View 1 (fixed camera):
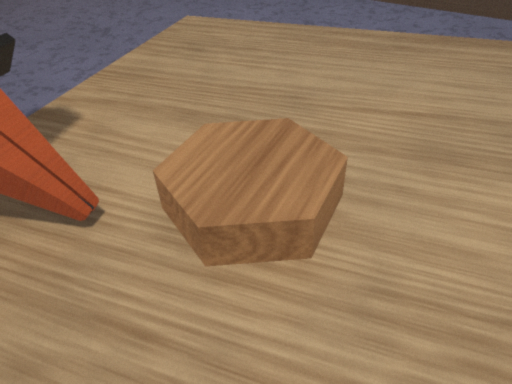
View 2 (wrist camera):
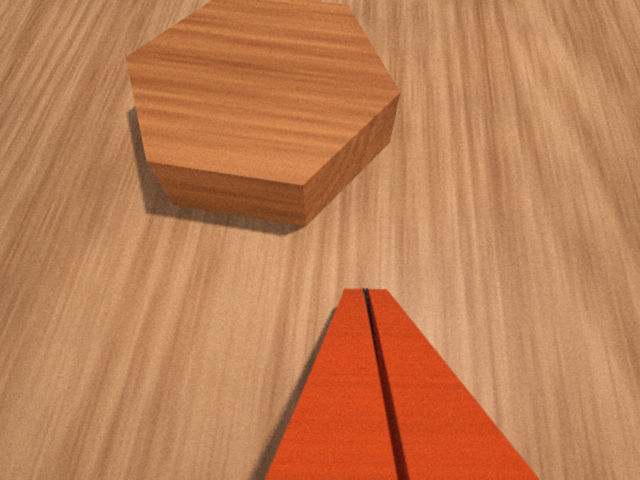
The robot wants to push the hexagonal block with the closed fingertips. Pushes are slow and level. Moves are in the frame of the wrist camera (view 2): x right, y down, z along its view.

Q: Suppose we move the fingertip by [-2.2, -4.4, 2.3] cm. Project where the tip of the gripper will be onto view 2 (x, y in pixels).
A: [289, 151]

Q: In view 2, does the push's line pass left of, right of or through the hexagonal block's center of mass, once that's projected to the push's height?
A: Through it

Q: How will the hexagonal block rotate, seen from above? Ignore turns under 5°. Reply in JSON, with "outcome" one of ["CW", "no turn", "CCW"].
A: {"outcome": "no turn"}

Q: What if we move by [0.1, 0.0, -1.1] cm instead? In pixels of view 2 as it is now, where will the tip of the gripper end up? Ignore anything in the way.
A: [373, 301]
